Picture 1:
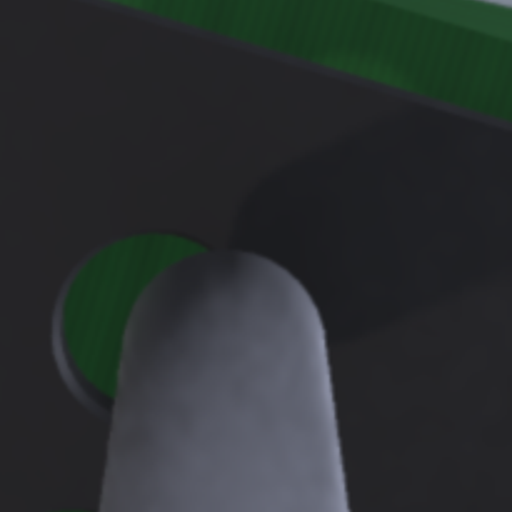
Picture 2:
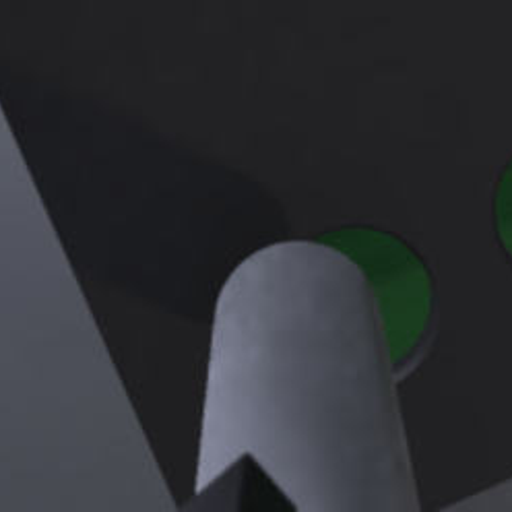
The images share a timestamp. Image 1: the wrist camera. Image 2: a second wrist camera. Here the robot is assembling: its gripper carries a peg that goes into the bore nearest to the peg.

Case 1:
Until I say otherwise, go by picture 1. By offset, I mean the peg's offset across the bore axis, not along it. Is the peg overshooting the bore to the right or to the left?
right
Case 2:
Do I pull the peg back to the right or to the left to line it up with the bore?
left
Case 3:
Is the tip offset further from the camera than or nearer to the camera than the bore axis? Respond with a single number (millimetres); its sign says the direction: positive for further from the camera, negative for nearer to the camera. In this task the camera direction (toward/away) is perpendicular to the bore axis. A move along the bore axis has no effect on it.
-4
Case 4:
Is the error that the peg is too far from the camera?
No
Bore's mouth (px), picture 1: (154, 331)
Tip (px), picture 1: (224, 350)
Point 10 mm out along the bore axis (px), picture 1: (150, 372)
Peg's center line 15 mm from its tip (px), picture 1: (223, 421)
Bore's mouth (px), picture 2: (355, 308)
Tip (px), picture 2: (298, 324)
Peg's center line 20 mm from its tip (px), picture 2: (301, 398)
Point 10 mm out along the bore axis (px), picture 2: (360, 339)
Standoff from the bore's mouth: 14 mm
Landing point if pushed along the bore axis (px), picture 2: (296, 283)
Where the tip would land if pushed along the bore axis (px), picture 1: (224, 296)
